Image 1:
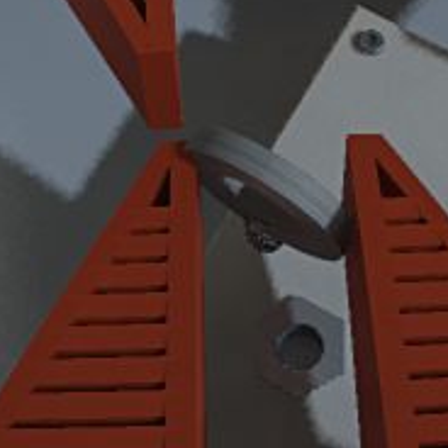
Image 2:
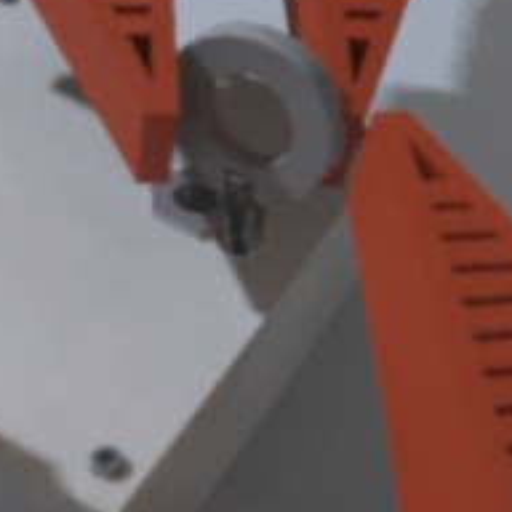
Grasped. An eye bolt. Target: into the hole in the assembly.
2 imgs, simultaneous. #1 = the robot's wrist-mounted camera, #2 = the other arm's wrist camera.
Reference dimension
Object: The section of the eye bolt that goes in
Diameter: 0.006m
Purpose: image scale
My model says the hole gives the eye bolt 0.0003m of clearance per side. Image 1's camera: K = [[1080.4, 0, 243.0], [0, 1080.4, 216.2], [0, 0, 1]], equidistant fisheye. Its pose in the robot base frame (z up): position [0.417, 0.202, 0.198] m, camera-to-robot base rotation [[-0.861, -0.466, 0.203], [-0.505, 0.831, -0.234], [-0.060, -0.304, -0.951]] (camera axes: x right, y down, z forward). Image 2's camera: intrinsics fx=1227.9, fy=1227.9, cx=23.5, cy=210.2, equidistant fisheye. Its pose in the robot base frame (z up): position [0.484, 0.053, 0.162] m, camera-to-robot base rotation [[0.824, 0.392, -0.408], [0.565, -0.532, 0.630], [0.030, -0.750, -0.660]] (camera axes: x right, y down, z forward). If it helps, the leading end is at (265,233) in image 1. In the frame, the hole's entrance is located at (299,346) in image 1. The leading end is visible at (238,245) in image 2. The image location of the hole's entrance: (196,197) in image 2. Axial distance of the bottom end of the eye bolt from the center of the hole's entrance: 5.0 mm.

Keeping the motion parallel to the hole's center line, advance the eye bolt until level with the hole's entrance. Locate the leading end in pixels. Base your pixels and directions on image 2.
(232,272)
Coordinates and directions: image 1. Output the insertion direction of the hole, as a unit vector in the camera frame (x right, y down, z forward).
[0.06, 0.30, 0.95]
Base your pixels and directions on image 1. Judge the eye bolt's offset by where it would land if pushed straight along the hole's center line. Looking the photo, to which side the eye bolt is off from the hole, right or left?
Left
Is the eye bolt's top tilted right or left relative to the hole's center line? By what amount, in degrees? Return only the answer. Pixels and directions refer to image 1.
3 degrees right
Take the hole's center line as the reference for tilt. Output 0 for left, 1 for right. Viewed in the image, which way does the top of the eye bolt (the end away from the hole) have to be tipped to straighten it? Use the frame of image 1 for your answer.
0
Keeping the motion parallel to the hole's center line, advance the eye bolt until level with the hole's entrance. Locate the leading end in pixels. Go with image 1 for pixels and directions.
(267,243)
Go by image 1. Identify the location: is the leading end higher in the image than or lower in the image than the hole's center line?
Higher
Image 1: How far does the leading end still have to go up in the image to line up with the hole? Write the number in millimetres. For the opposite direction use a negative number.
-15.1
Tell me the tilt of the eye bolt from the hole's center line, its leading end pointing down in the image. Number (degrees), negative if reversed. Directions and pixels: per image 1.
-4
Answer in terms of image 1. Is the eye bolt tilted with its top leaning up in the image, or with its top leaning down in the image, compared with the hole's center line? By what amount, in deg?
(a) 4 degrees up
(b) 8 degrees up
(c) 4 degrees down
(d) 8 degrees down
c
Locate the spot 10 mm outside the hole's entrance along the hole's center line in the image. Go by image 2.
(205,142)
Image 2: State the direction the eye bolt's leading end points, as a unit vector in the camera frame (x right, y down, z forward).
[0.02, 0.79, 0.61]
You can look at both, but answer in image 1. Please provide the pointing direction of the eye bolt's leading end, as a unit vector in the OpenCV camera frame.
[0.01, 0.24, 0.97]
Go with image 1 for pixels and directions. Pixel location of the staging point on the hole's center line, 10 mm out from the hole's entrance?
(298,332)
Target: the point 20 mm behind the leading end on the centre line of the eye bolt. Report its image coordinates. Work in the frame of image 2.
(252,117)
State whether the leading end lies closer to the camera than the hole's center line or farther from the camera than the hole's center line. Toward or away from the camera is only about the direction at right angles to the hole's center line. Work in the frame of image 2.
Closer
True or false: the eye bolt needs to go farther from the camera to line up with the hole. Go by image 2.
True
